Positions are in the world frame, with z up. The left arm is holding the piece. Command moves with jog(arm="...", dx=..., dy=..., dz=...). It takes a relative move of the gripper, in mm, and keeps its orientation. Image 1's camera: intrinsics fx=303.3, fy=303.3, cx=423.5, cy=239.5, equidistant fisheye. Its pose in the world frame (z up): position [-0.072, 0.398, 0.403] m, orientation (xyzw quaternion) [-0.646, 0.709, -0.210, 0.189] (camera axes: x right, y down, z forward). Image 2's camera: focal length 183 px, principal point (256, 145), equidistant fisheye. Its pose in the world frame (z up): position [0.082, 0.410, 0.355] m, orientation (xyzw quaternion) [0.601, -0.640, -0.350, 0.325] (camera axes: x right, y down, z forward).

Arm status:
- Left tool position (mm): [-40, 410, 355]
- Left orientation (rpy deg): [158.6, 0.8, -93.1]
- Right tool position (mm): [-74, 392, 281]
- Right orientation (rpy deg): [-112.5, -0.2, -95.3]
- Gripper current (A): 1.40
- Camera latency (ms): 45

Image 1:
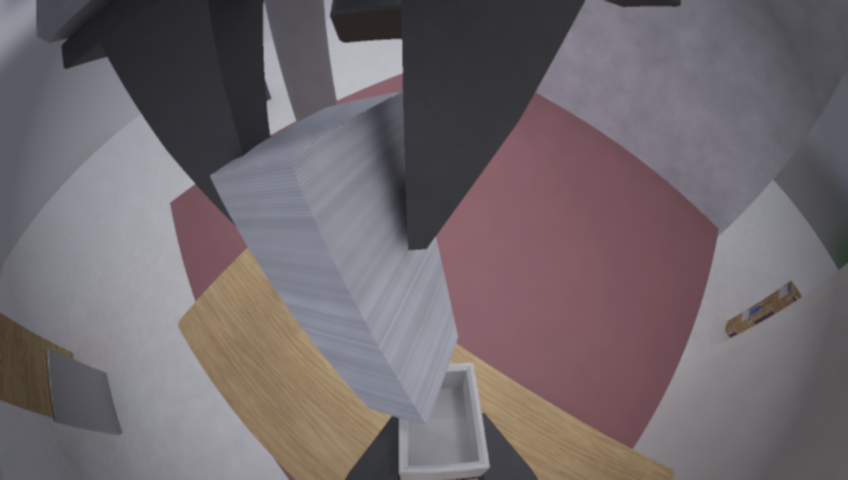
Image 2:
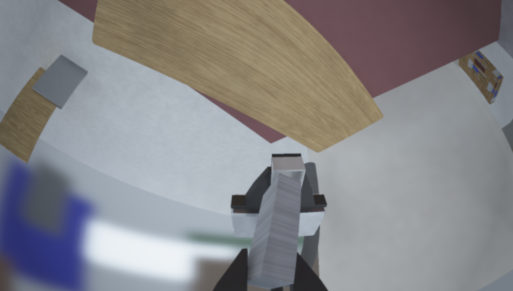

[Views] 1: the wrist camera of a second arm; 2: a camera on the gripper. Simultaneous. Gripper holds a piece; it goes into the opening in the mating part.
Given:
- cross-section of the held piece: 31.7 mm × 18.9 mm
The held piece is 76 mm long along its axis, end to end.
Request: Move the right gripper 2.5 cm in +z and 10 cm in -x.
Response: jog(arm="right", dx=-100, dy=0, dz=25)
